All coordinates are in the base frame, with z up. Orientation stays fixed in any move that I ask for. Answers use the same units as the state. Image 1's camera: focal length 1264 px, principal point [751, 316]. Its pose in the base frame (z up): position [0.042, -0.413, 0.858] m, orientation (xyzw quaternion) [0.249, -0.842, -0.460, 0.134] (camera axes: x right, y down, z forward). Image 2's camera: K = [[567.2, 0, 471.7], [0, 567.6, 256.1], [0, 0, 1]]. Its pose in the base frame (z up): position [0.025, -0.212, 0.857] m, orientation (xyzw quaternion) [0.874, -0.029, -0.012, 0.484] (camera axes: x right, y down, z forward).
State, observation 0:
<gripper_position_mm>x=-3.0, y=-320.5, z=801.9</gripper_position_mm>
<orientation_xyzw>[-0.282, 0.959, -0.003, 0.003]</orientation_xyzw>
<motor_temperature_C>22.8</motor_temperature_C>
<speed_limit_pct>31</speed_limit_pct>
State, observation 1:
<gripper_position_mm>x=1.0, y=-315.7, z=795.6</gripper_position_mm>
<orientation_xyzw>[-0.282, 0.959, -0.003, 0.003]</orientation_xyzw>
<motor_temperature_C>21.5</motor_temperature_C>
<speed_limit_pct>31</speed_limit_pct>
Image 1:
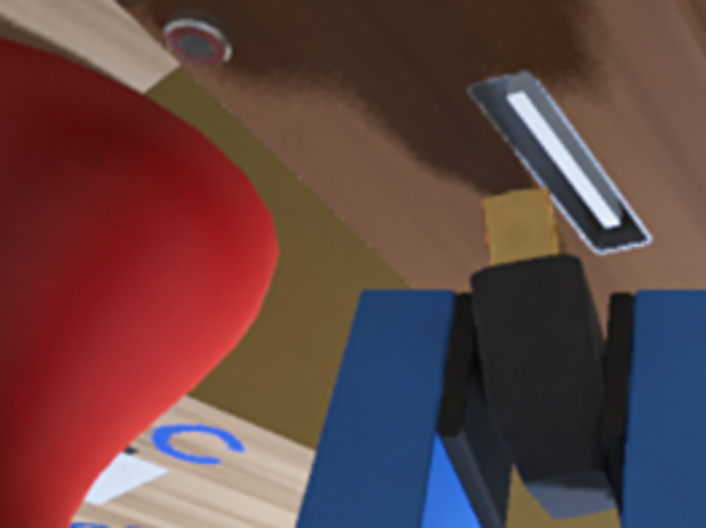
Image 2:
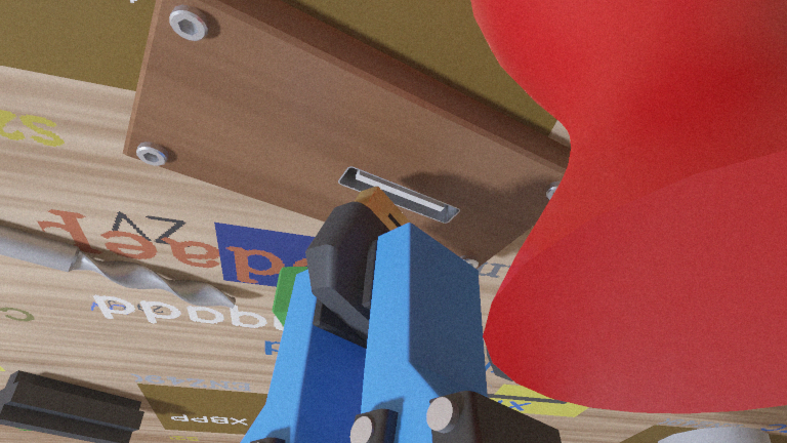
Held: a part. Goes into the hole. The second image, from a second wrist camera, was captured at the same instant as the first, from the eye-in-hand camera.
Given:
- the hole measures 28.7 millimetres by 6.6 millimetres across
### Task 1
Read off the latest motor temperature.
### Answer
21.5 C
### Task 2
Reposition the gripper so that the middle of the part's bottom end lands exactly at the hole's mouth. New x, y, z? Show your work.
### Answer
Now at x=1.0, y=-315.7, z=795.6
Move by x=-2.4, y=-0.2, z=-10.5
x: 1.0 - 2.4 = -1.4
y: -315.7 - 0.2 = -315.9
z: 795.6 - 10.5 = 785.1
Final answer: x=-1.4, y=-315.9, z=785.1
